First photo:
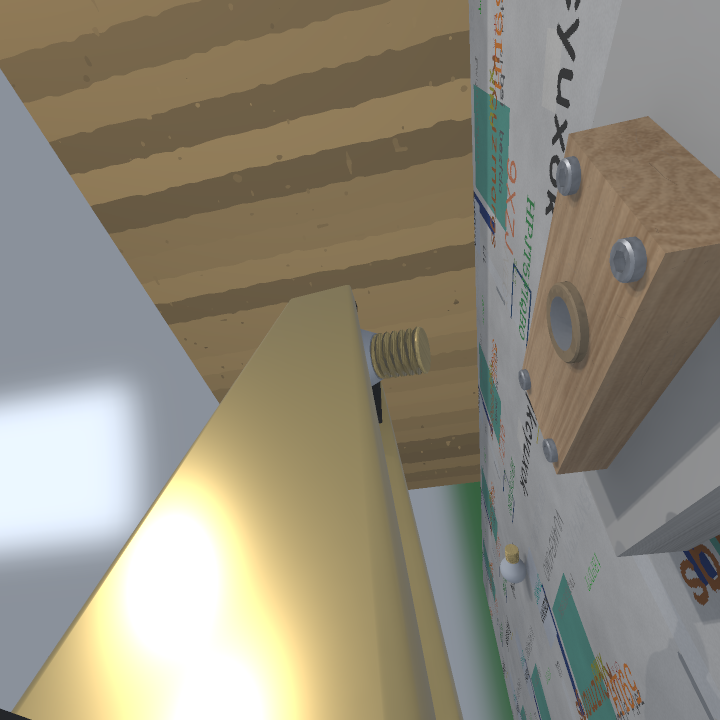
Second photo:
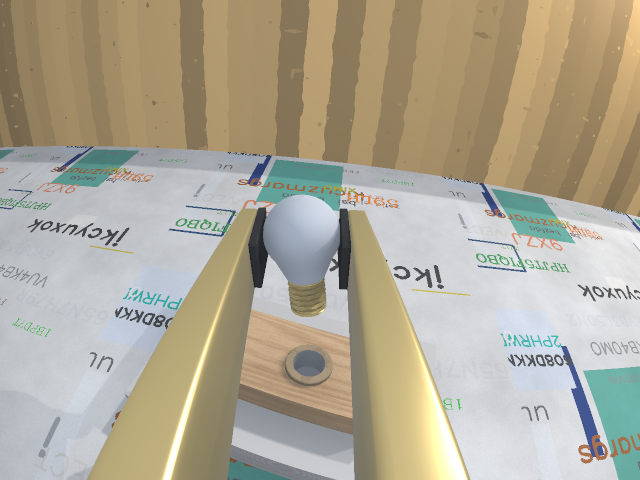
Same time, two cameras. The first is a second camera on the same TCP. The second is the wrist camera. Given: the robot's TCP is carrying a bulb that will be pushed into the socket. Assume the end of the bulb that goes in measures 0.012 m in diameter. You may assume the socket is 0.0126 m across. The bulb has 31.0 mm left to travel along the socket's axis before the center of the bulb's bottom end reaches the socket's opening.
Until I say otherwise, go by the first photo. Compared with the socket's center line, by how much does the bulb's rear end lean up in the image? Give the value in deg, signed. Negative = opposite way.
1
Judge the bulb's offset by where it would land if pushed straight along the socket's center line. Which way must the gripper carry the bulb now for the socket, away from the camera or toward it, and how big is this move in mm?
Toward the camera, 1.9 mm.
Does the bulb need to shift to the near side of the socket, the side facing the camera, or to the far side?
near
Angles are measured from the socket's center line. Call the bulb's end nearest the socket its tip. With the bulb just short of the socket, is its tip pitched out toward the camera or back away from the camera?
Out toward the camera
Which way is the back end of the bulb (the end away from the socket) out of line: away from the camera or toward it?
Away from the camera
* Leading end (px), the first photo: (424, 349)
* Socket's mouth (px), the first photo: (560, 323)
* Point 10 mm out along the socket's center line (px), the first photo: (515, 331)
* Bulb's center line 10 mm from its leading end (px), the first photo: (386, 355)
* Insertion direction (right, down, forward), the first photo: [0.98, -0.16, -0.13]
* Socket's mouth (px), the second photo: (309, 363)
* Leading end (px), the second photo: (308, 307)
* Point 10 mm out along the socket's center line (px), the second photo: (310, 348)
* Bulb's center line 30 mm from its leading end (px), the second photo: (300, 220)
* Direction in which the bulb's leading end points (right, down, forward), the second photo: [0.06, 0.92, 0.40]
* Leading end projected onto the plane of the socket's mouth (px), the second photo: (304, 360)
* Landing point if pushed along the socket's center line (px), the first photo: (558, 328)
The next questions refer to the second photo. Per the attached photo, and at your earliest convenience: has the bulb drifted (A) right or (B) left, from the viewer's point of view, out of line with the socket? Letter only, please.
B
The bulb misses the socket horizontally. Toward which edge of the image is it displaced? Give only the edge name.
left
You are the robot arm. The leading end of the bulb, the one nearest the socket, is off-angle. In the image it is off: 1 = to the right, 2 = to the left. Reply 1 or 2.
1
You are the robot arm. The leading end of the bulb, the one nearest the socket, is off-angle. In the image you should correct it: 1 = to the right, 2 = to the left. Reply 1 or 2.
2
